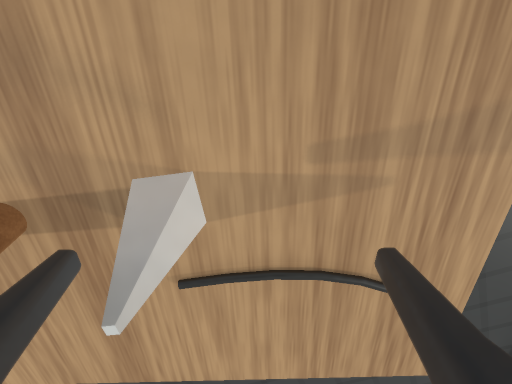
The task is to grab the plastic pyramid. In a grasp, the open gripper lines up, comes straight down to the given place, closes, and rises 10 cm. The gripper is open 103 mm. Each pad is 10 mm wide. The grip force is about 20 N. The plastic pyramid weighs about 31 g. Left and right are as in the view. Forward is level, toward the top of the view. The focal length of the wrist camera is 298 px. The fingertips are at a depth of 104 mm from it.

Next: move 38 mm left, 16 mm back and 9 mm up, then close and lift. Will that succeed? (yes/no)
yes

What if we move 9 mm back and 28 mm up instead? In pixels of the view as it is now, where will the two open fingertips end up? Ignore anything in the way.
(36, 350) and (405, 348)

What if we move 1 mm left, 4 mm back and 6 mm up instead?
(69, 279) and (376, 278)

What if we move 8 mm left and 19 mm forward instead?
(34, 213) and (361, 211)

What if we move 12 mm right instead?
(113, 258) and (410, 256)

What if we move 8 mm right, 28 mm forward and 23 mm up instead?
(28, 237) and (468, 234)

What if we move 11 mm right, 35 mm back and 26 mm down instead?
(150, 276) and (365, 274)

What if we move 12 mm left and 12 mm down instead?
(63, 236) and (333, 234)
